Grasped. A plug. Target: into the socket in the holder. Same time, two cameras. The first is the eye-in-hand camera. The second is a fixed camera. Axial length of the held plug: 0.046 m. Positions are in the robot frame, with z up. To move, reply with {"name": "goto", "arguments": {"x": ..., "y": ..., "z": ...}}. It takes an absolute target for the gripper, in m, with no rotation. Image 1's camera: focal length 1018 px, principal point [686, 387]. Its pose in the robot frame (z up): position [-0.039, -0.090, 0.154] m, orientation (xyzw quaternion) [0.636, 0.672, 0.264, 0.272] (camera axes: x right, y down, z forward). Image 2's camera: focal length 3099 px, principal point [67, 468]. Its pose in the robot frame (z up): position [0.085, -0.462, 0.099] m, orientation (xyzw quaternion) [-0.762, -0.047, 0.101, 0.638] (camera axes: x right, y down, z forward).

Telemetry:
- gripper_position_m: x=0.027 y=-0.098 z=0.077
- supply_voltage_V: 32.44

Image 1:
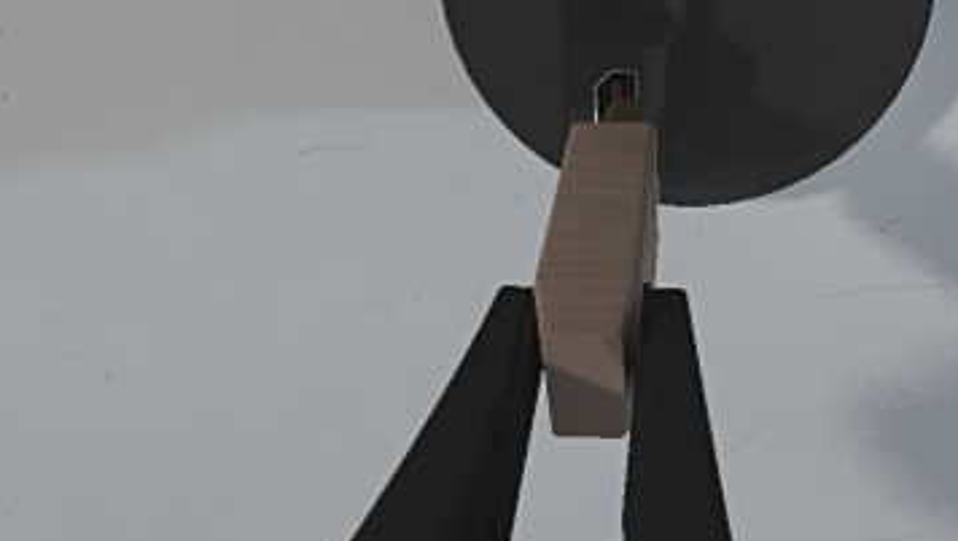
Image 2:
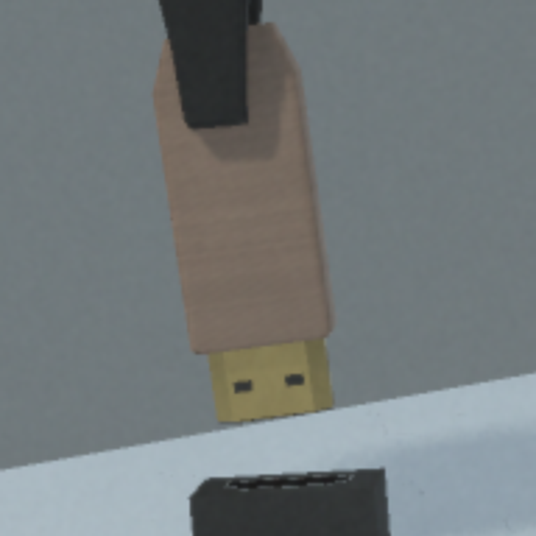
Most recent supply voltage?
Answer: 32.44 V
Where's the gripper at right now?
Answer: x=0.027 y=-0.098 z=0.077
